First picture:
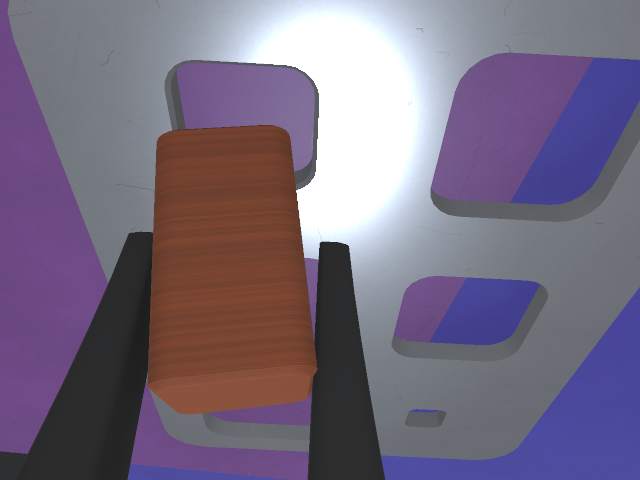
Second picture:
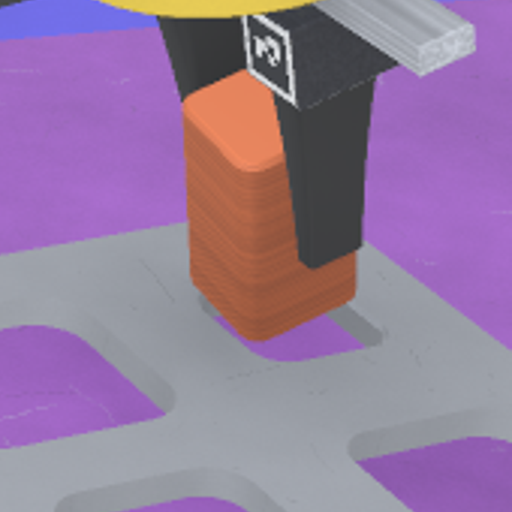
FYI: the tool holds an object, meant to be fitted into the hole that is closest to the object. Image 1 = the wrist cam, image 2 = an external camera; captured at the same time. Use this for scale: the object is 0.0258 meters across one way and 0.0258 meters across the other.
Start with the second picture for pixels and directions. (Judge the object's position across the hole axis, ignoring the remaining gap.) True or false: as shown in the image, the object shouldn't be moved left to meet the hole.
True
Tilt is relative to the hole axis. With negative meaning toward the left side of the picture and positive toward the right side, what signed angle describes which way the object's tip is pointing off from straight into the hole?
+8°
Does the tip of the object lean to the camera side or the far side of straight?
It leans to the far side, by 19°.
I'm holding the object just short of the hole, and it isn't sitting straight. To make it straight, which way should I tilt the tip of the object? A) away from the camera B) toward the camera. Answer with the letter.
B
